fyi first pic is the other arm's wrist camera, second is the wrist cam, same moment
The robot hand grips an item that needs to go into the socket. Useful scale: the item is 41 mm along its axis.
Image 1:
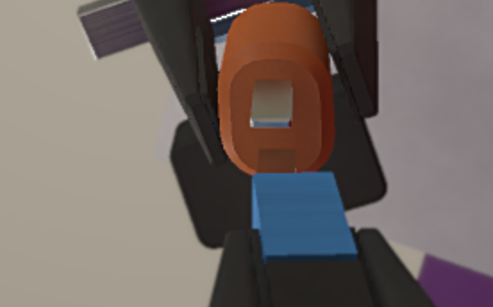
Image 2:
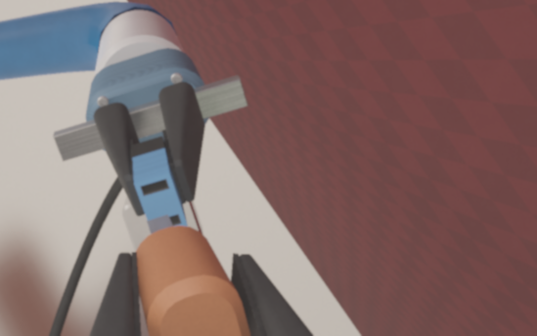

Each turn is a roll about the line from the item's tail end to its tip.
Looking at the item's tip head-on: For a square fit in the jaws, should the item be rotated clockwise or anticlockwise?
anticlockwise
